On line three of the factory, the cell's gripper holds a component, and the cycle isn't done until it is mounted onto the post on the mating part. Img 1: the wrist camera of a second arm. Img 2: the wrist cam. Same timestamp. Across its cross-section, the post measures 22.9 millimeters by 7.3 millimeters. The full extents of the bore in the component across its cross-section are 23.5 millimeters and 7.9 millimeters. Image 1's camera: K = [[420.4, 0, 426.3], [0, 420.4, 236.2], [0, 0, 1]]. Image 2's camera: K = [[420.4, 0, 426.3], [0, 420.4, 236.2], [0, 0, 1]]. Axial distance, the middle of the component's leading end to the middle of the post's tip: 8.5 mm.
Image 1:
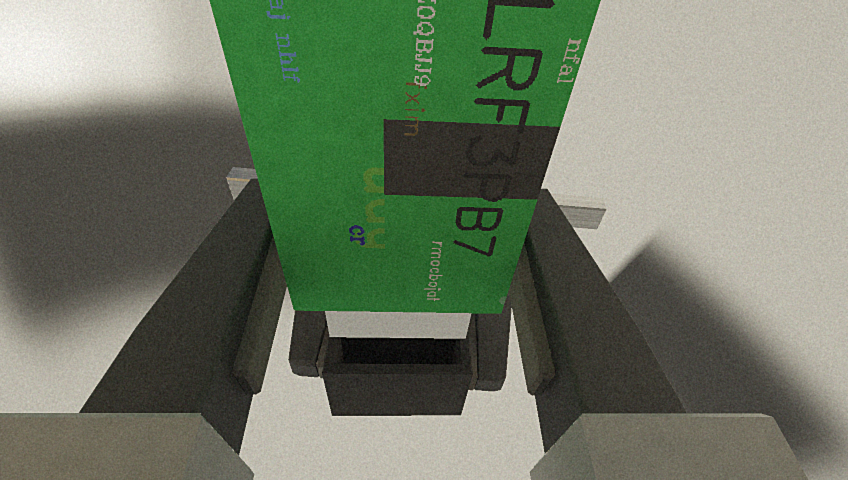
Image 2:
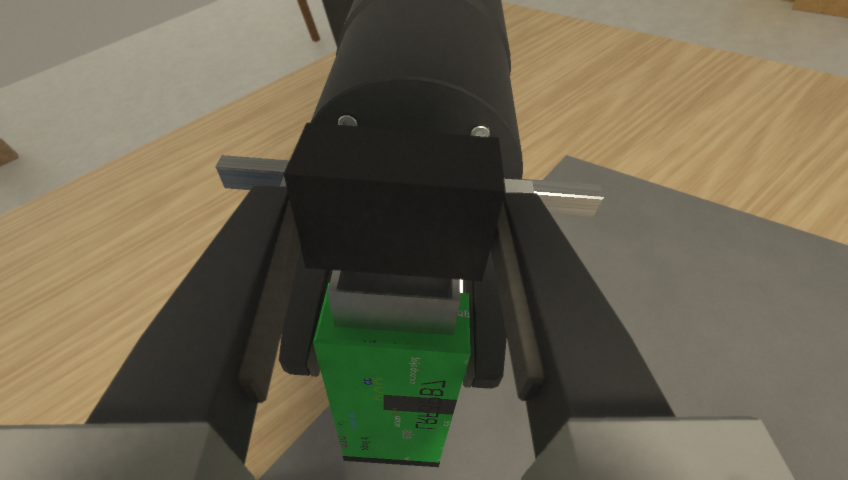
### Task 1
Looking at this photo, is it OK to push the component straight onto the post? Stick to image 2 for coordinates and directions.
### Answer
Yes. It's lined up and straight, so slide it straight on.
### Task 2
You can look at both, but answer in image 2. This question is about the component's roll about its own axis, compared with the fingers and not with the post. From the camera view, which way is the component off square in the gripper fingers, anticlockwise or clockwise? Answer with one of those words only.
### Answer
clockwise
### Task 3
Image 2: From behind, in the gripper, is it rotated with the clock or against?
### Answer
with
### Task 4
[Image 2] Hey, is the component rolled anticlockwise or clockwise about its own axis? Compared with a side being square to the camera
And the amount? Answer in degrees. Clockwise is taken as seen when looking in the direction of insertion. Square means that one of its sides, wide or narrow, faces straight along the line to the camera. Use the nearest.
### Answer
Clockwise, 5°
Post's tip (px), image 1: [398, 319]
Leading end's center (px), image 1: [398, 344]
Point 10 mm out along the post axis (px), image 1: [398, 349]
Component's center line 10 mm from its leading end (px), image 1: [398, 370]
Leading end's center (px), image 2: [397, 247]
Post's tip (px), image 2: [396, 279]
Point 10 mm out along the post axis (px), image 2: [396, 241]
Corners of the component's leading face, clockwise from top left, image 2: [322, 216], [478, 229], [481, 282], [305, 269]
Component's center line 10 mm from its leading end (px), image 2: [398, 202]
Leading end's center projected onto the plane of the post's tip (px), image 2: [396, 279]
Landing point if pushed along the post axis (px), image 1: [399, 319]
